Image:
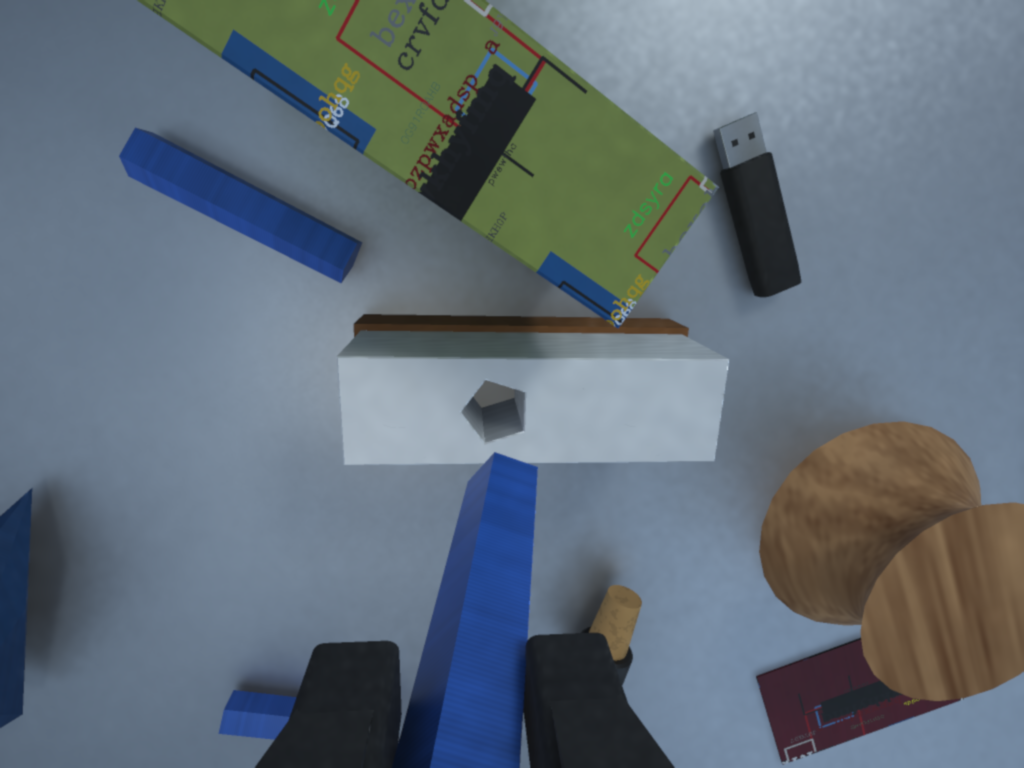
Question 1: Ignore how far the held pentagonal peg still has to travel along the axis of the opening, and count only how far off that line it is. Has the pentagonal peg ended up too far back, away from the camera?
Yes

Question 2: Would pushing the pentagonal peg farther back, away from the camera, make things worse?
Yes

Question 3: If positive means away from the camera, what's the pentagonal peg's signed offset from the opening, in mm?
+3.4 mm

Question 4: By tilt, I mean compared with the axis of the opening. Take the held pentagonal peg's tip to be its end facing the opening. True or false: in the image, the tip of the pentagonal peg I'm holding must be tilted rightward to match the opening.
False

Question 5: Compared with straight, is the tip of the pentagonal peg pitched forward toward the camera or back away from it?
The tip is pitched forward toward the camera.

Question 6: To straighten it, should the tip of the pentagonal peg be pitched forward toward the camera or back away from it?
The tip should be pitched back away from the camera.
